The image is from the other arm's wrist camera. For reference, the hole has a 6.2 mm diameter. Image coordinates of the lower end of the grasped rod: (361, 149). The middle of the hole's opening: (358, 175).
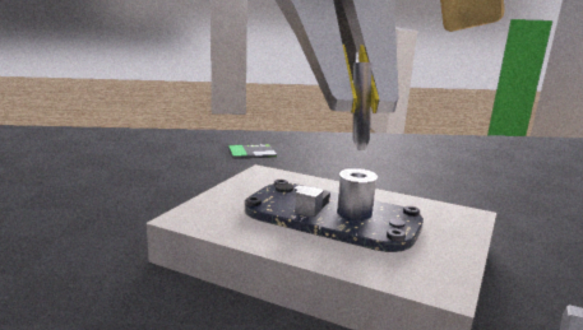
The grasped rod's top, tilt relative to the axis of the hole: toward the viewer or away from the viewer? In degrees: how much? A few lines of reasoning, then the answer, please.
If it were straight, the grasped rod would be seen about 74° from end-on
It's seen about 80° from end-on
Its top leans 80 - 74 = 6° away from the viewer, so its tip points toward the viewer
Answer: 6° away

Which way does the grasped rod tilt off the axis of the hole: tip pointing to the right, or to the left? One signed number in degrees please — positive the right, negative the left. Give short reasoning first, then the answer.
Tip at (361, 149)
20 mm back along its center line: (362, 91)
If it were straight, that would be at (367, 91)
The difference has a component of 5.1 px to the left
At about 3.03 px/mm, that's 5.1 / 3.03 = 1.7 mm
Its top leans asin(1.7 / 20) = 5° that way, so its tip points to the right
Answer: 5

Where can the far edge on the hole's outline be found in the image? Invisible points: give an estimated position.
(358, 172)

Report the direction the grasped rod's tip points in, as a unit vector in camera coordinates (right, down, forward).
[0.03, 0.97, 0.26]

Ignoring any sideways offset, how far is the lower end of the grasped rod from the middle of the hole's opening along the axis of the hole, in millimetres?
9.5 mm

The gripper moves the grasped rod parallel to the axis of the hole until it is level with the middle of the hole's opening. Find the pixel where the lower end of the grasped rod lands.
(358, 175)
